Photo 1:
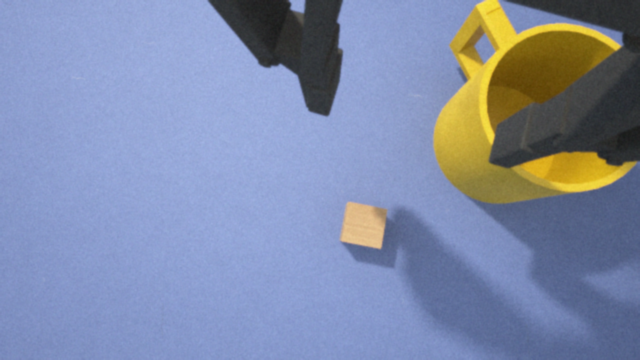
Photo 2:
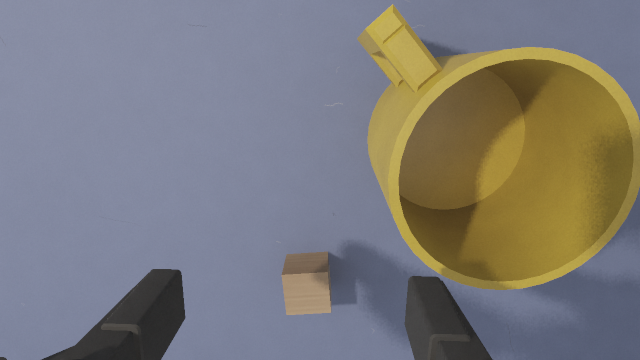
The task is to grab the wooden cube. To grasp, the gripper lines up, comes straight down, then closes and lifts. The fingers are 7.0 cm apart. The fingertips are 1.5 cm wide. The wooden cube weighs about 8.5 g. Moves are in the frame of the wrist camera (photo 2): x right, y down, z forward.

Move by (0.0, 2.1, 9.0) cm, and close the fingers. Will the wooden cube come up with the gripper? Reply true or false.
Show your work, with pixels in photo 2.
Open fingertips: (241, 284) and (370, 288)
Their height above the table: 1.9 cm
Way in: clear.
The fingers overlap it by 0.5 cm from their tips.
Width at the pads: 2.5 cm
Once gripped, the pads press on it head-on.
Weight: about 8.5 g
Center of mass: (307, 282), 0.1 cm horizontally from the middle of where it's gripped
The pads can hold that.
Answer: true
